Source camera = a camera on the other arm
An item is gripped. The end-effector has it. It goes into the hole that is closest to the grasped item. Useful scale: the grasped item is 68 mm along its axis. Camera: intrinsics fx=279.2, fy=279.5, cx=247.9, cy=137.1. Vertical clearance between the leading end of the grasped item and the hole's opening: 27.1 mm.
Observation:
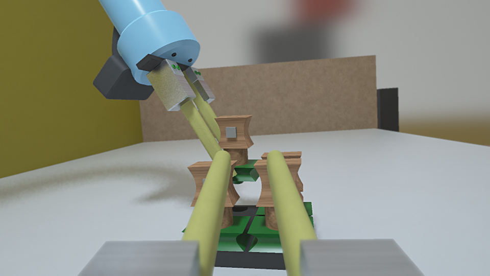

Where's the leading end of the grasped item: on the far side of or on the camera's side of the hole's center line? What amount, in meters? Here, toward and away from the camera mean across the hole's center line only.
Can't tell exactly from this view: probably between 0.003 m to the camera's side and 0.010 m to the far side. A closer look or another angle would help.

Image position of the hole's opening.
(239, 208)

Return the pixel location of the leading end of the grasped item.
(237, 182)

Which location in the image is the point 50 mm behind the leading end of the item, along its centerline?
(234, 134)

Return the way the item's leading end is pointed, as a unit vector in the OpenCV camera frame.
[0.05, 0.99, 0.16]

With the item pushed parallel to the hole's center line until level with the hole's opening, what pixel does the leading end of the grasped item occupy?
(239, 208)

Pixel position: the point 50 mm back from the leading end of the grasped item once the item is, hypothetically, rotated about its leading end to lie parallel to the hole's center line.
(234, 133)
